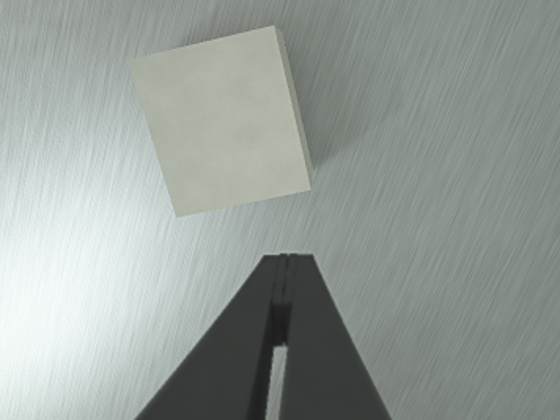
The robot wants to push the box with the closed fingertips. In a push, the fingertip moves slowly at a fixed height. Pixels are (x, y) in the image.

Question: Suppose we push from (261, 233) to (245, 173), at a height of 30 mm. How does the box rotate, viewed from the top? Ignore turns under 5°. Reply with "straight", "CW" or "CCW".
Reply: straight
